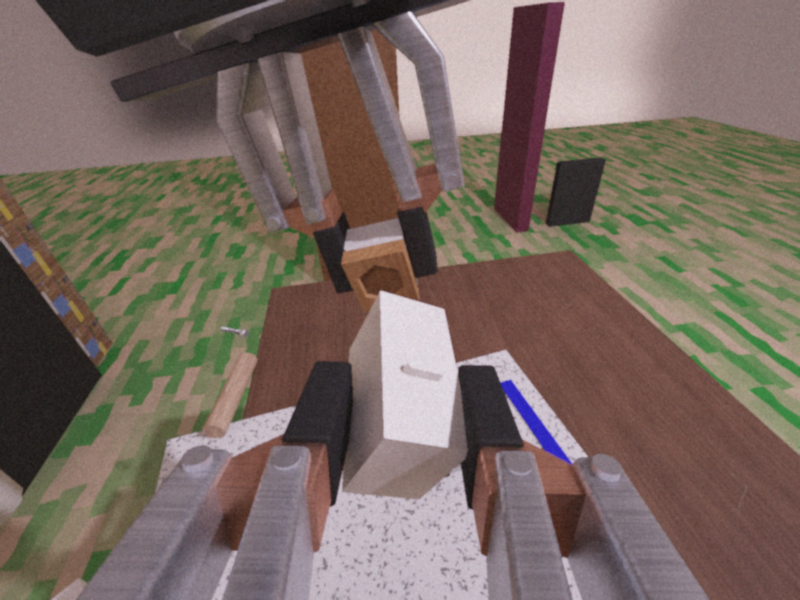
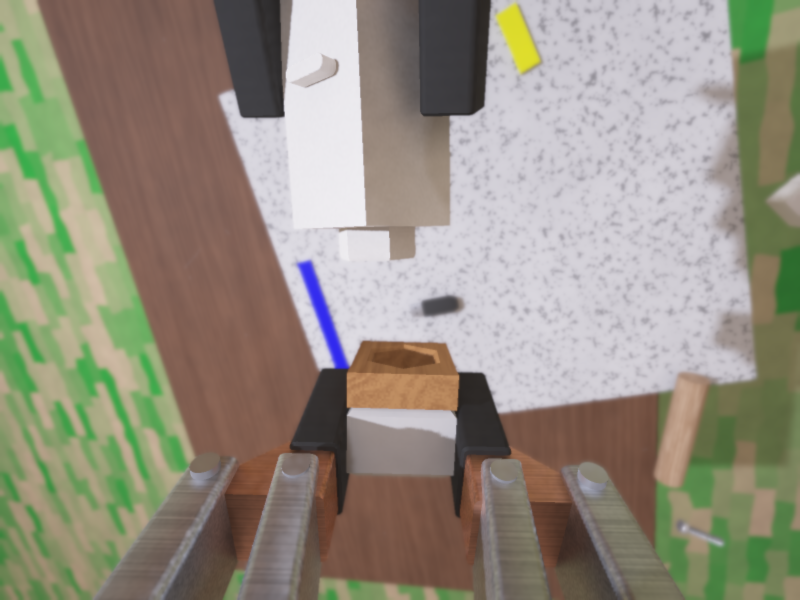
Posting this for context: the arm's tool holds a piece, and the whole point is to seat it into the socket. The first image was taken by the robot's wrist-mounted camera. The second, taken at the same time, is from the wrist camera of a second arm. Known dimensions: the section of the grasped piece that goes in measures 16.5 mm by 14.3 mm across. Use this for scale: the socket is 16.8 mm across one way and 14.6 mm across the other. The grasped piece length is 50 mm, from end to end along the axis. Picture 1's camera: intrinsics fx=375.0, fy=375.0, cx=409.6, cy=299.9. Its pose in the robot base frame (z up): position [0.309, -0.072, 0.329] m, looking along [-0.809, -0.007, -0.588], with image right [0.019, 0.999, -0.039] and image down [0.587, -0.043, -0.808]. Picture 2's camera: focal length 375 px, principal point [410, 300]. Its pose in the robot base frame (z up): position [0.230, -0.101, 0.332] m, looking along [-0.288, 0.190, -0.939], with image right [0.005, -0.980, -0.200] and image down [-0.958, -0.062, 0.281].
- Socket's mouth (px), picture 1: [382, 283]
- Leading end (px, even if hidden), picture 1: [394, 315]
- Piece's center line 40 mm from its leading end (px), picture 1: [401, 431]
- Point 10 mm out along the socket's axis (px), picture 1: [381, 302]
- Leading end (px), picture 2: [377, 258]
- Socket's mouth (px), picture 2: [403, 355]
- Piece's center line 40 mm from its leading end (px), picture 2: [369, 52]
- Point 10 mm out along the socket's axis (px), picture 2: [405, 313]
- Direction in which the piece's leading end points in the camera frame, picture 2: [0.03, 0.98, 0.17]
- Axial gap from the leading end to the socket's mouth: 23 mm
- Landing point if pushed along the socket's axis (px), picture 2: [375, 361]
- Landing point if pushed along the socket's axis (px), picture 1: [394, 270]

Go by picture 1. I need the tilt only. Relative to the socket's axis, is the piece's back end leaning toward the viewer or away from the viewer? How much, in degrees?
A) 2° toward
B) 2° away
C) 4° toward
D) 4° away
A

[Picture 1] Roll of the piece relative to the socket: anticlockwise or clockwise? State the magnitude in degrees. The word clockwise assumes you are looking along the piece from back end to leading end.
Anticlockwise, 21°

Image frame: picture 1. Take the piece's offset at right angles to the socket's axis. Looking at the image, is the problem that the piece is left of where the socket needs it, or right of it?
It's right of it.

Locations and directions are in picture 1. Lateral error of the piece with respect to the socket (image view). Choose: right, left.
Right

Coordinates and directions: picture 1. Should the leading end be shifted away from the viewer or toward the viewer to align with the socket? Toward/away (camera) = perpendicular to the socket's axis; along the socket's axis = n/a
Away

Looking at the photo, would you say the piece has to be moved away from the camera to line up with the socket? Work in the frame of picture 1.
Yes

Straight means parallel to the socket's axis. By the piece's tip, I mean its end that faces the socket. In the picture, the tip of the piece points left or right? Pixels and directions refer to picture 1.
left

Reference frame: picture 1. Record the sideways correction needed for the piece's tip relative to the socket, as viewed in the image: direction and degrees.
Right, 3°

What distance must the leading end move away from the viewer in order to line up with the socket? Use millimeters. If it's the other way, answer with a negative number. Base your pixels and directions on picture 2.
+5

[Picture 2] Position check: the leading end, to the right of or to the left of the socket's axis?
Left

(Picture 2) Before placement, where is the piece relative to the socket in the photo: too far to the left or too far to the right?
It's too far to the left.
